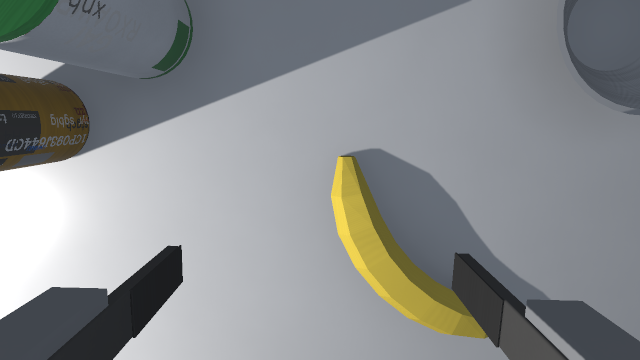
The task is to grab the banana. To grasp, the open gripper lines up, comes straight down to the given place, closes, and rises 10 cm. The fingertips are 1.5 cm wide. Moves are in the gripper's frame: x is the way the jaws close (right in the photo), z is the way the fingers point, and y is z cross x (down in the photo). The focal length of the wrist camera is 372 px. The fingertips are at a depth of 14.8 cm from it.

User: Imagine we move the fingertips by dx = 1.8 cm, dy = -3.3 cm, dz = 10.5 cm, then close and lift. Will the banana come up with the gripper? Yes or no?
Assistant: Yes

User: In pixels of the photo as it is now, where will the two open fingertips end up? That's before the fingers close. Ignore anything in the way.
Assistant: [266, 155] and [429, 159]

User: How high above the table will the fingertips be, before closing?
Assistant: 0.4 cm

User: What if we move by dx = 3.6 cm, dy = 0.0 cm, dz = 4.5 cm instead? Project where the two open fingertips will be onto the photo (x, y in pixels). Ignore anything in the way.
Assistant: [284, 231] and [492, 237]

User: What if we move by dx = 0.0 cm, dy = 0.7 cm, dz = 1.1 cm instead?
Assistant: [192, 269] and [442, 275]

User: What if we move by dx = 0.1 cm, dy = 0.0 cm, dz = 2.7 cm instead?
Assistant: [205, 241] and [435, 247]

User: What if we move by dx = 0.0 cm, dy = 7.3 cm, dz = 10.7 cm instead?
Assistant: [241, 303] and [392, 307]
